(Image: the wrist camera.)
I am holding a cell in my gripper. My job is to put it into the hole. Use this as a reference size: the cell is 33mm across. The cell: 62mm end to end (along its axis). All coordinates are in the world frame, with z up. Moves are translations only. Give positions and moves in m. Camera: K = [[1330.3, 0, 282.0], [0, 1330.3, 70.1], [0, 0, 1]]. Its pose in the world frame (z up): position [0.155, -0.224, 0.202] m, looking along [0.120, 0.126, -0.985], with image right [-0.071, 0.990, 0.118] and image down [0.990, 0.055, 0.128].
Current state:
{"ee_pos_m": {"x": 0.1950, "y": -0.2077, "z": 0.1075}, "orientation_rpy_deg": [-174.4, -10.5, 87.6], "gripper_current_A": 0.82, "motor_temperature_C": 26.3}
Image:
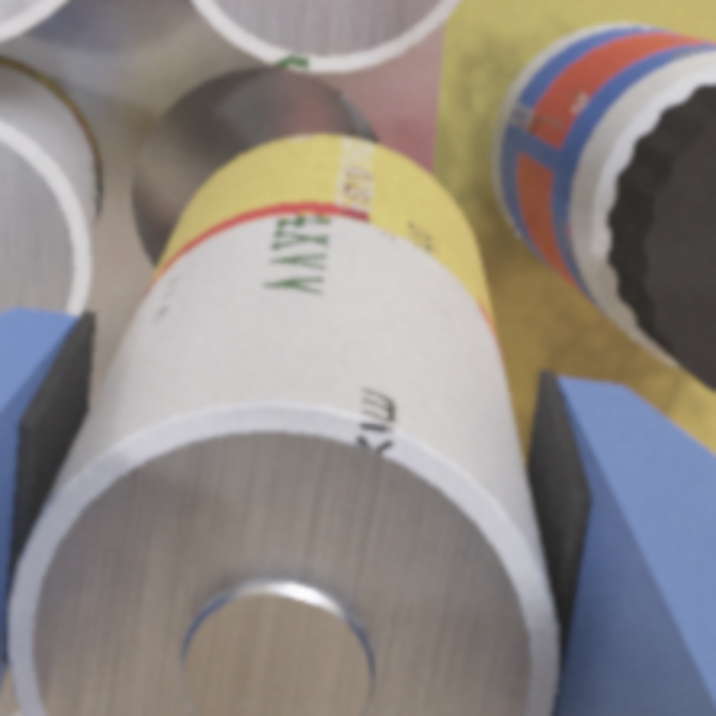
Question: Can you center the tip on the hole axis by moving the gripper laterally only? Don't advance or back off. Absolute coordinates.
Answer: {"x": 0.1941, "y": -0.2101, "z": 0.1075}
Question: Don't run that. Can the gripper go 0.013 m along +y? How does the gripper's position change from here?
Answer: {"x": 0.0000, "y": 0.0130, "z": 0.0000}
